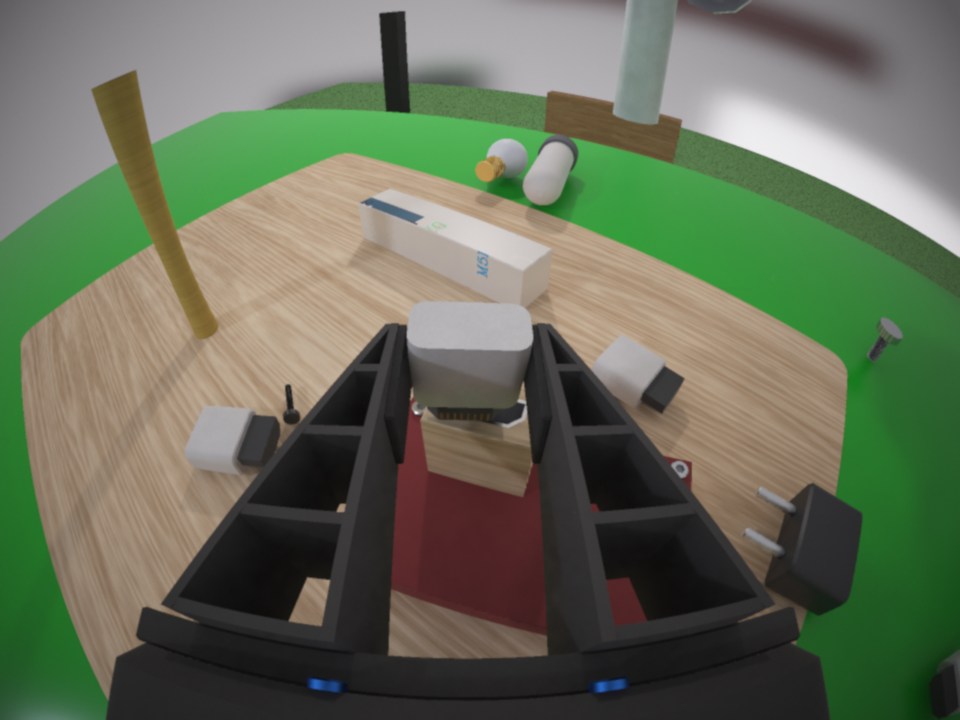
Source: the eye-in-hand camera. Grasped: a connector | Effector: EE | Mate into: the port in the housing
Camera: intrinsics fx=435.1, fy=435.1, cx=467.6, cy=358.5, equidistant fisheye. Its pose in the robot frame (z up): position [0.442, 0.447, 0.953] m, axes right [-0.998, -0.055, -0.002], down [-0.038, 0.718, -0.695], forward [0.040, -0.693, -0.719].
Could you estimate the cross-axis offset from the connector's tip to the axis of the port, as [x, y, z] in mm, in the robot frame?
[-5.9, -2.4, 0.0]
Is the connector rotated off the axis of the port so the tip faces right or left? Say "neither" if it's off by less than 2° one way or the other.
Left
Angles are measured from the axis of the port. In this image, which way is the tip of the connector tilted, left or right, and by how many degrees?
Left, 3 degrees
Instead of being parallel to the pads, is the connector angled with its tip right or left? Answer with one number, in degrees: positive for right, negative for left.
-2
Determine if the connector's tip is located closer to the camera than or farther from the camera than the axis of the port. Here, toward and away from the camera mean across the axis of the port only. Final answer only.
Closer
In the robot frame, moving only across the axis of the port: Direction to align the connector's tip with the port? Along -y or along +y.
-y
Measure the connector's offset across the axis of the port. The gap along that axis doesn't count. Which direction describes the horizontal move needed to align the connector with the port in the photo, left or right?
Right
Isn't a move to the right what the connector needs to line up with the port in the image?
Yes
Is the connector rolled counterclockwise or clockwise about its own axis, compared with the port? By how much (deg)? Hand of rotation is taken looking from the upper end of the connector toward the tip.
Counterclockwise, 18°
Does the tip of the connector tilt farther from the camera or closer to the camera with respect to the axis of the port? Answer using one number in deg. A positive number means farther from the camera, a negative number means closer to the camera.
8
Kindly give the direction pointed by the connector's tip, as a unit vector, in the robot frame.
[0.05, -0.13, -0.99]
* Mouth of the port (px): x=486, y=406
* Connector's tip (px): x=464, y=407
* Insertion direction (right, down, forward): [0.00, 0.69, 0.72]
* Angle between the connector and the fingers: 82°
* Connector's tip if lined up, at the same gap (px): x=486, y=401
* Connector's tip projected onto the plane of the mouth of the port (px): x=464, y=412
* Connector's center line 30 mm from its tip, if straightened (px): x=463, y=323
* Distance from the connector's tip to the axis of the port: 6.3 mm
